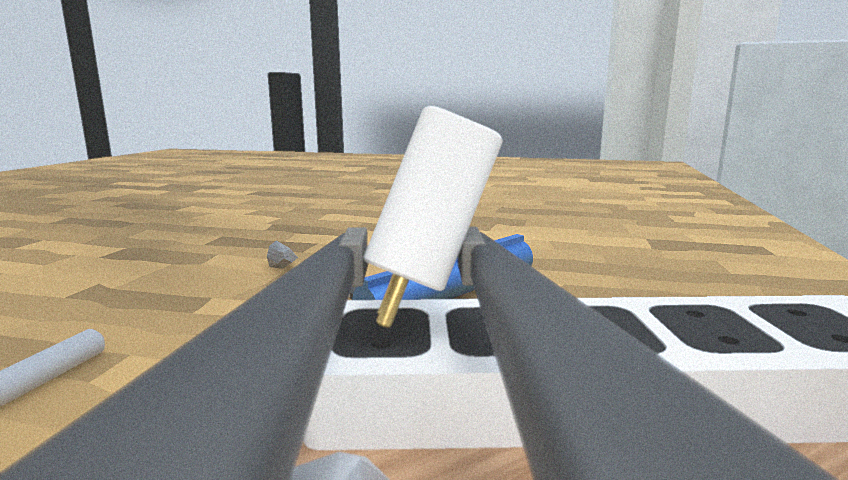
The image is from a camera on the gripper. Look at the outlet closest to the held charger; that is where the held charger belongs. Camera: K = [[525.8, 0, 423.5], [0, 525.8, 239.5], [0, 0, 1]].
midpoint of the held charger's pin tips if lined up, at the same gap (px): (383, 319)

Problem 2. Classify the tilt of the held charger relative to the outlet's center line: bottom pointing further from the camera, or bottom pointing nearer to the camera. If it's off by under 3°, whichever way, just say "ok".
nearer

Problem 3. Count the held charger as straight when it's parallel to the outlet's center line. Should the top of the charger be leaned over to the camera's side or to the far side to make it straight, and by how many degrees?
To the camera's side, 16 degrees.
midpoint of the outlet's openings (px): (383, 330)
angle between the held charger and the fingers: 106°

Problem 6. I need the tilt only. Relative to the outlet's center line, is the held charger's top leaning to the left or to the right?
right

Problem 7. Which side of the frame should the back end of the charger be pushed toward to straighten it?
Left
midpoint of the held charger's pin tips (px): (383, 320)
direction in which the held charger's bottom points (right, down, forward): [-0.37, 0.93, -0.04]
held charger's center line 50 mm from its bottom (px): (444, 166)

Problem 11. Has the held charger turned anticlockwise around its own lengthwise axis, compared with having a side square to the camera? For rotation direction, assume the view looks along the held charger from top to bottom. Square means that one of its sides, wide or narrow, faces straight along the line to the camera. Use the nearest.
yes
